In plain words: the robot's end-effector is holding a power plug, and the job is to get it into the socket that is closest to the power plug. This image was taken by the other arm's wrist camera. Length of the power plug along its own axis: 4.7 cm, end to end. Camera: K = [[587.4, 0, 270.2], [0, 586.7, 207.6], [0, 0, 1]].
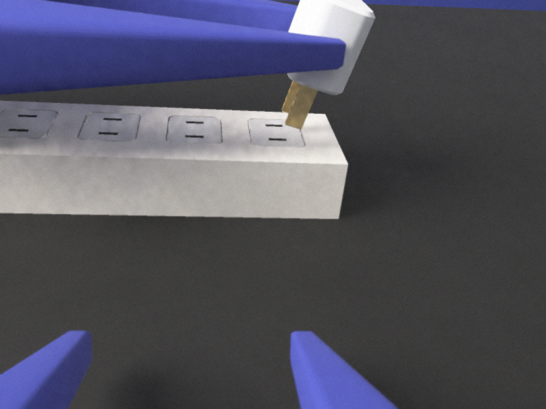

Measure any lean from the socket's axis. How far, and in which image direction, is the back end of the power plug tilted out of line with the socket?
15° to the right
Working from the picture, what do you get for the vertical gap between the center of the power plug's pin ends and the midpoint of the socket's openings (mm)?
8
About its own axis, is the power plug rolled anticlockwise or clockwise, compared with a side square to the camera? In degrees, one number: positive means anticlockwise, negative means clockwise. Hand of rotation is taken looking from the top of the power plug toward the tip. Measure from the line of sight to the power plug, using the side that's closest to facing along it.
14
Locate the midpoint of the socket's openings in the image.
[275, 132]
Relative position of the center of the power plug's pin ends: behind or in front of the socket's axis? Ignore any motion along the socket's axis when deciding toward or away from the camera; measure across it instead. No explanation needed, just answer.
In front
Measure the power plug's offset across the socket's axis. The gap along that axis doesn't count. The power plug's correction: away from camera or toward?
Away from the camera.
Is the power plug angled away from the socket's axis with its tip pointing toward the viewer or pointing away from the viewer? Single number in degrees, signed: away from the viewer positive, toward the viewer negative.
-3
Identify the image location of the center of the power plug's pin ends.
[290, 120]
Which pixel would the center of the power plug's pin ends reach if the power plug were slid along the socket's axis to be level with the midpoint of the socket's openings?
[288, 138]
